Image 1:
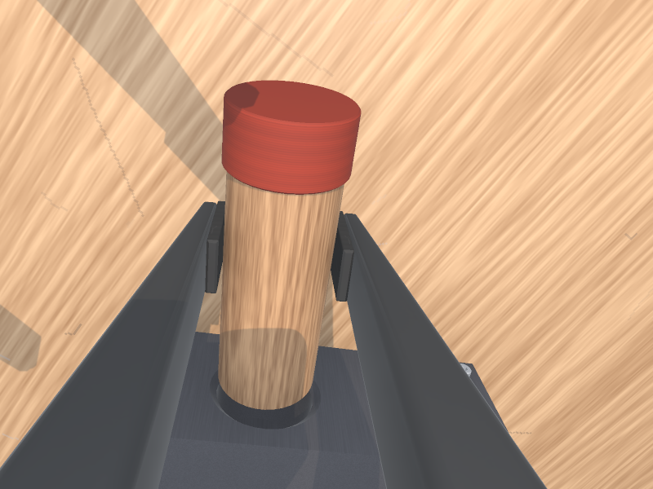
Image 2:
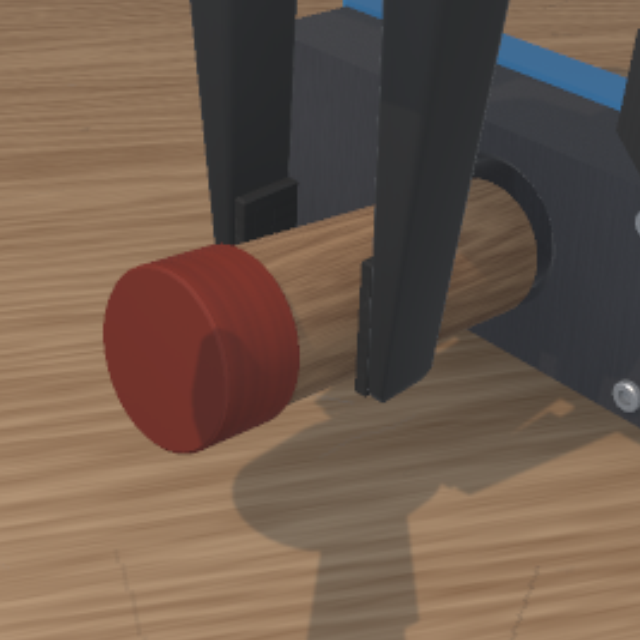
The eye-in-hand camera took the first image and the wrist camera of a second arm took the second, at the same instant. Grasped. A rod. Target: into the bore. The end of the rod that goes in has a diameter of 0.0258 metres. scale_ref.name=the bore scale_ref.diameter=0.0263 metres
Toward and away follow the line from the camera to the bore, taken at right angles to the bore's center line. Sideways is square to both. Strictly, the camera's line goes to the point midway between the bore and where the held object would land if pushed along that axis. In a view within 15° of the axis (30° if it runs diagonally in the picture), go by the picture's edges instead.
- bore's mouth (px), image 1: (266,389)
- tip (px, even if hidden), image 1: (265,378)
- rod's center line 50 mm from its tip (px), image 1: (281,220)
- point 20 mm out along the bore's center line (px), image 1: (277,327)
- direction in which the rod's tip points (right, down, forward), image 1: [-0.13, 0.85, 0.51]
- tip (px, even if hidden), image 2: (486,244)
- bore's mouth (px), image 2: (491,228)
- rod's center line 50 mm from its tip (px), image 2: (298,311)
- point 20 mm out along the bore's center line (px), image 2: (416,262)
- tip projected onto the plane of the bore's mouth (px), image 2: (492,241)
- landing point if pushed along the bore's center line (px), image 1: (264,383)

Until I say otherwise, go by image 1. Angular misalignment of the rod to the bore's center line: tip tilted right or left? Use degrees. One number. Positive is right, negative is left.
3

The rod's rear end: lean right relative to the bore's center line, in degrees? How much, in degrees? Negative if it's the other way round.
-3

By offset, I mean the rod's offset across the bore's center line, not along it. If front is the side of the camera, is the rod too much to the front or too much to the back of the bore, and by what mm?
Too much to the back, 2 mm.

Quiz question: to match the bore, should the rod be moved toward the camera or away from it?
Toward it

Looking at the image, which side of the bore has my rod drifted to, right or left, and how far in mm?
Left, 1 mm

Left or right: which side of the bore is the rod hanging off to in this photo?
left

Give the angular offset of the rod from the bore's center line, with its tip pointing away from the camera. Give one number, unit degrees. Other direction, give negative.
8

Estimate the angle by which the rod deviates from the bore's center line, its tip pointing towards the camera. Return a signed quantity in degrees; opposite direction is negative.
-8

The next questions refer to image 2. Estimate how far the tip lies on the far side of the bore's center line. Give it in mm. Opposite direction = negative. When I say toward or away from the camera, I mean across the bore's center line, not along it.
1

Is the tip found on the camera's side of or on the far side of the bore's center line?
far side
